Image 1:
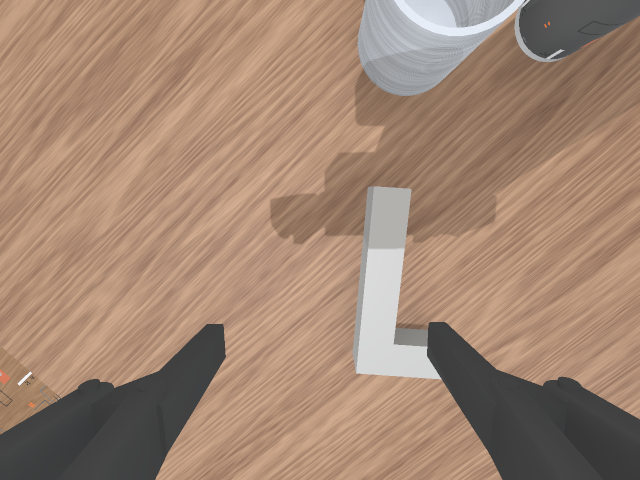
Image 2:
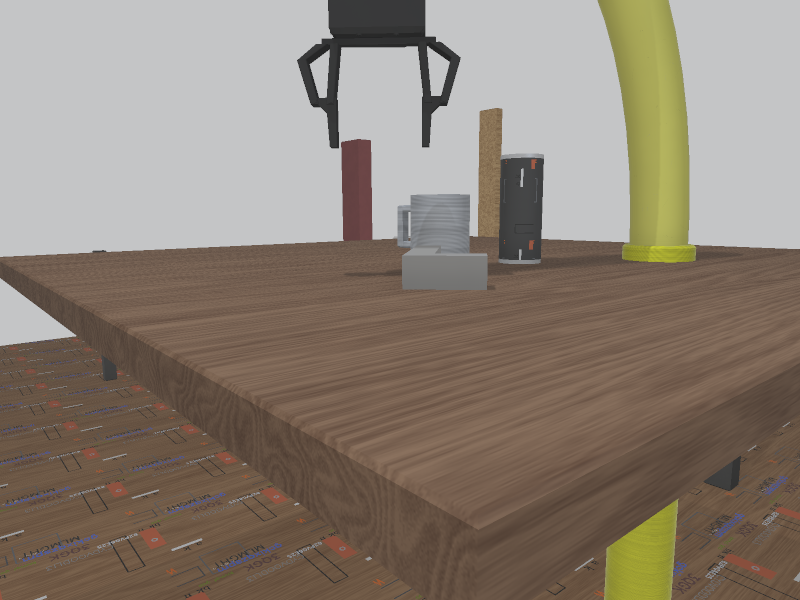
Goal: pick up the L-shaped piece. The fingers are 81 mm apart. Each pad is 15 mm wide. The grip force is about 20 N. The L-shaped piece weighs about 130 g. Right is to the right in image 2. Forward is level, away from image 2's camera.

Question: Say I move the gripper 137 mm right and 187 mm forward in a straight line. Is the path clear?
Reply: No
